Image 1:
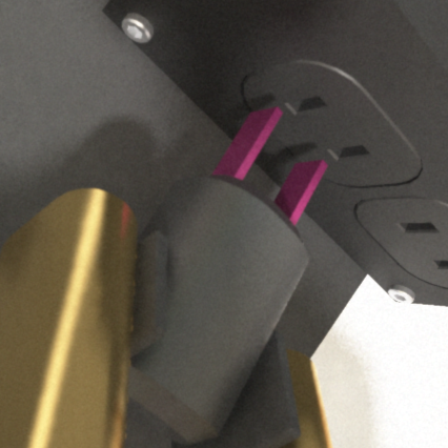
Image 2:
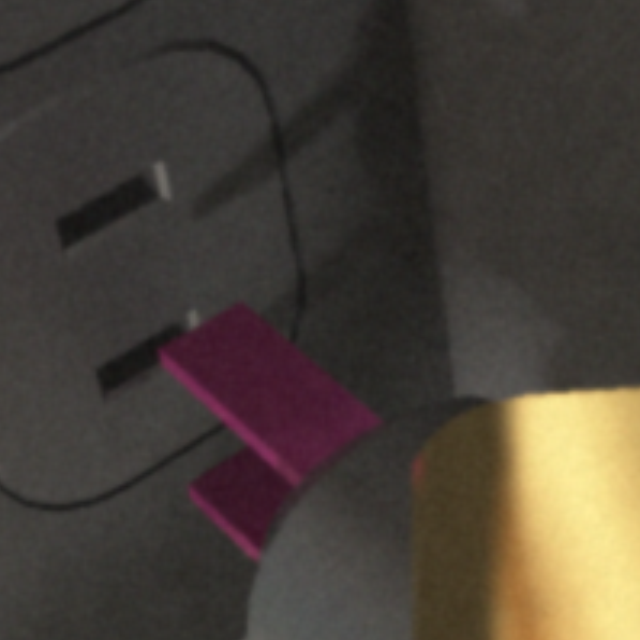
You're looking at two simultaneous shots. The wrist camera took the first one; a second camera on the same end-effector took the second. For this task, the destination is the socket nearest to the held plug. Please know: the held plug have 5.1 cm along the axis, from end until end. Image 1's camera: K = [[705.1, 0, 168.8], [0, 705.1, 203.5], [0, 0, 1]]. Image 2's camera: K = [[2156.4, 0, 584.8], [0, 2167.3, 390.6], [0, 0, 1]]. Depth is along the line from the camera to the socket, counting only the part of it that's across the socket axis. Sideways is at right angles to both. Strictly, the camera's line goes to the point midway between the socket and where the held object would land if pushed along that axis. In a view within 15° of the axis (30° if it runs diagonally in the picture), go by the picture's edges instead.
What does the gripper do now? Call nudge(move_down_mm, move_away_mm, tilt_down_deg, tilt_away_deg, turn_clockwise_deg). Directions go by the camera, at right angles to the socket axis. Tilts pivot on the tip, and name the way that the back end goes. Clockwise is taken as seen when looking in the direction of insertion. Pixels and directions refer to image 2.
nudge(-2.3, -5.6, -2, -2, 0)

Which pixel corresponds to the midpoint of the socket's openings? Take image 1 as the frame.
x=328, y=130

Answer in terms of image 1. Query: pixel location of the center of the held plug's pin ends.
x=290, y=137

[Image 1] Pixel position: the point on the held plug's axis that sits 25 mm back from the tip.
x=218, y=259

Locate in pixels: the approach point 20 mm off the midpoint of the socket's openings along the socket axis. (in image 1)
x=280, y=225

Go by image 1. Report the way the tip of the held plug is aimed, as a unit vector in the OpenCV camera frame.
[0.50, -0.77, 0.39]

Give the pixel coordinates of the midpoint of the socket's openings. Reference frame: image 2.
x=132, y=286

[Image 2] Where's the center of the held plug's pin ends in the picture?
x=211, y=399

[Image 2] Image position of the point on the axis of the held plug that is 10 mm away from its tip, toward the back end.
x=306, y=484

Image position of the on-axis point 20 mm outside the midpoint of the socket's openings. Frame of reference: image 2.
x=323, y=443

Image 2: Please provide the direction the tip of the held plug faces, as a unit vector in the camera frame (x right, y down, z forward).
[-0.68, -0.53, 0.51]

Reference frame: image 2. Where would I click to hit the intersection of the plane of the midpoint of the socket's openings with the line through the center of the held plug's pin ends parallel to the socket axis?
x=154, y=350

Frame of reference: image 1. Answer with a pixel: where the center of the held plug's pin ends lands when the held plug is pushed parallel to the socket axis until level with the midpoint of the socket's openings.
x=306, y=107

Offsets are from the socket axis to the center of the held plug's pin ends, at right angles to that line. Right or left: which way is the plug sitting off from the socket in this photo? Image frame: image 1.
left

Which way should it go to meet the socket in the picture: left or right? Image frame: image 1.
Right

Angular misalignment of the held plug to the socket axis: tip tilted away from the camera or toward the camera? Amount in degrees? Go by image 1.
2° away

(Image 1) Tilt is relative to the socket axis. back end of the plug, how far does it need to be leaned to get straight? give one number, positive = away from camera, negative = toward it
+2°
